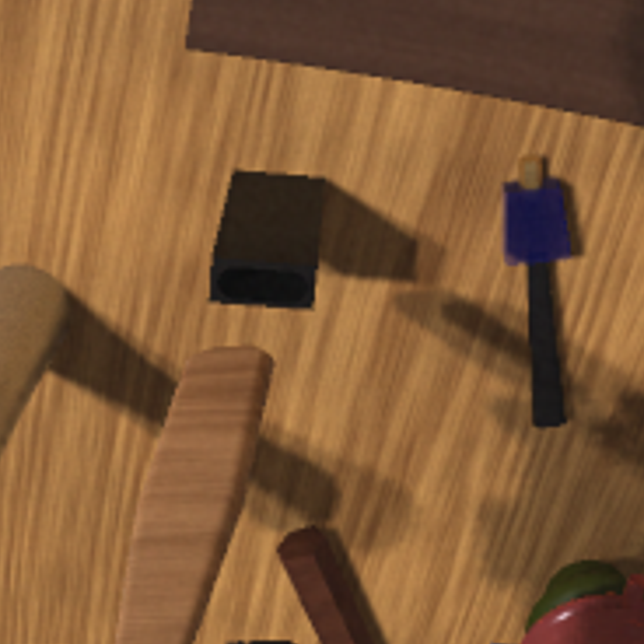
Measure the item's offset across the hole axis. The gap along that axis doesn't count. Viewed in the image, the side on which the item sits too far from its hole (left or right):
Left

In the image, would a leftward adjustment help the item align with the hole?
No

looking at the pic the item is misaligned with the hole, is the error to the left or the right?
to the left

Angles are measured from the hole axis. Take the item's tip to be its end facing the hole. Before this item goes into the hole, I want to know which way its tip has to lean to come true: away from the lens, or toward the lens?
Toward the lens

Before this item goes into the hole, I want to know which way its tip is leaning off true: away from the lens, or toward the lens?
Away from the lens

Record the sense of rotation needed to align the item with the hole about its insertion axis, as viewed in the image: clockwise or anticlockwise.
clockwise

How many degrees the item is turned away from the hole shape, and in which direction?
10° counterclockwise

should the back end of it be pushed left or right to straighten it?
right

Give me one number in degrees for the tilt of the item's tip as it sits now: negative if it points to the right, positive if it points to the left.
-3°

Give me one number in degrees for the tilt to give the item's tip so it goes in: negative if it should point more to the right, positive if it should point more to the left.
+3°
